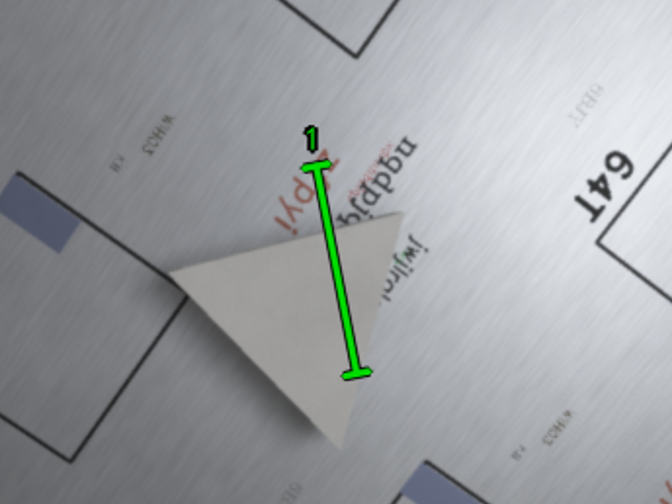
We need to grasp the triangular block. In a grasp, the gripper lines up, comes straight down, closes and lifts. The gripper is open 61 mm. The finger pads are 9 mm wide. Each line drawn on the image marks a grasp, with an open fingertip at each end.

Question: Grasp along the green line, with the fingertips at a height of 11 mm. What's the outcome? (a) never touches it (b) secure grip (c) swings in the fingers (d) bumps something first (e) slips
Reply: d
